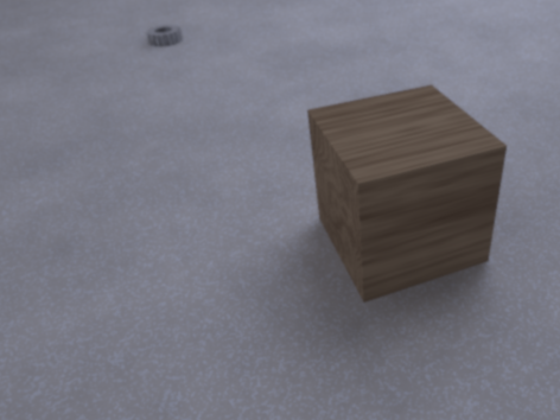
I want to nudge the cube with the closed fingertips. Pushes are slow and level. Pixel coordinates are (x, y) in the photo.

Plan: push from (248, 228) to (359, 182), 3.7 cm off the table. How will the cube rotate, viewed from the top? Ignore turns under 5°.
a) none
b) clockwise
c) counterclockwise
a
